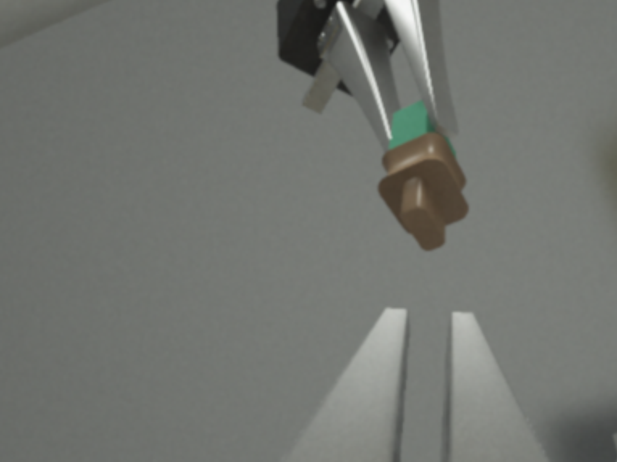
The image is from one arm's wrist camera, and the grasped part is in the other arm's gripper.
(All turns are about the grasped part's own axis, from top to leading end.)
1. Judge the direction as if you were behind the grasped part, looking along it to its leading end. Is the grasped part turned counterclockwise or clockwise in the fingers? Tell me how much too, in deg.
counterclockwise, 28 degrees
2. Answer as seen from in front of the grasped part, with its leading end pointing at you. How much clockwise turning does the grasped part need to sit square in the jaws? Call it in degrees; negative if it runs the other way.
-28
